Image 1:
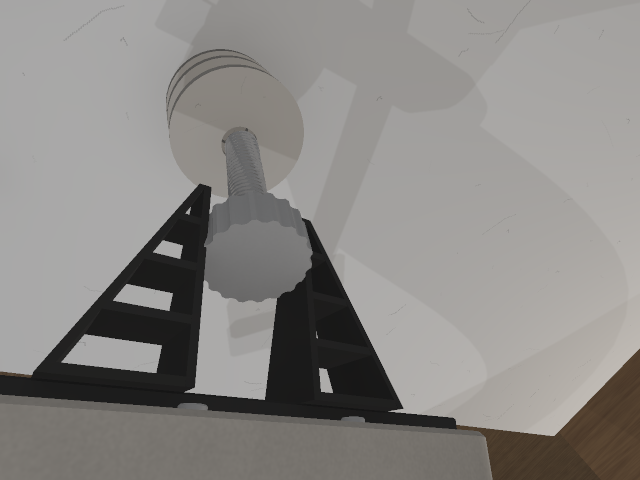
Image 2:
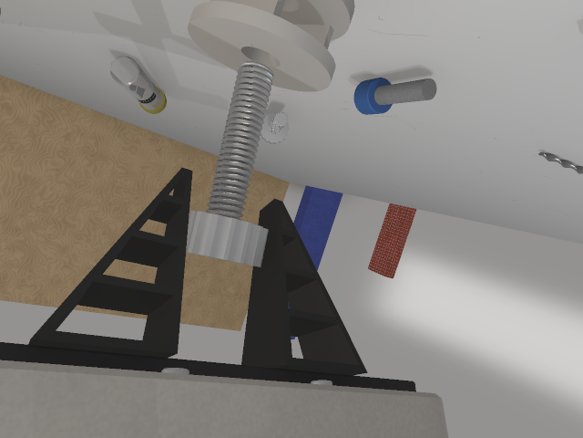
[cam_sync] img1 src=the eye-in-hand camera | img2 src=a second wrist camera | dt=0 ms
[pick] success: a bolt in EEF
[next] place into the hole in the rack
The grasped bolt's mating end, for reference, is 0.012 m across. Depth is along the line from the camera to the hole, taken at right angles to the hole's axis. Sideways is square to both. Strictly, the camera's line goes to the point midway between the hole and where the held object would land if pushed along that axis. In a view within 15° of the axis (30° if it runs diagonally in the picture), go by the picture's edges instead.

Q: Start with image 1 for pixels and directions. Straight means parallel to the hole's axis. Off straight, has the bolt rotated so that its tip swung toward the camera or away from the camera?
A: Toward the camera

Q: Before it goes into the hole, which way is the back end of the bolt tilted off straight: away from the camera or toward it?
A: The back end is tilted 6° away from the camera.

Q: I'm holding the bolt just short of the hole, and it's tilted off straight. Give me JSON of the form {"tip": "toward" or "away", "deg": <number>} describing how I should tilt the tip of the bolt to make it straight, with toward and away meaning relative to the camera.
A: {"tip": "away", "deg": 6}

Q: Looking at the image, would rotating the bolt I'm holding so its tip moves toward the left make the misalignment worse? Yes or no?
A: No

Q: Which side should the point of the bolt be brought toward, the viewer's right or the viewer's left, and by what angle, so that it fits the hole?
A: The viewer's left, 10°

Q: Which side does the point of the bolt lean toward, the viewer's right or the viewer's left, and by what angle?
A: The viewer's right, 10°

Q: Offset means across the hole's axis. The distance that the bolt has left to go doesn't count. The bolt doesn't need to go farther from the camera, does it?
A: Yes, it does.

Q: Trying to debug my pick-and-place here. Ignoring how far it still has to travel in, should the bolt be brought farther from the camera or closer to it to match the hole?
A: Farther

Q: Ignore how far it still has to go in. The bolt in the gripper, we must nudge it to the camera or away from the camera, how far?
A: Away from the camera, 1 mm.
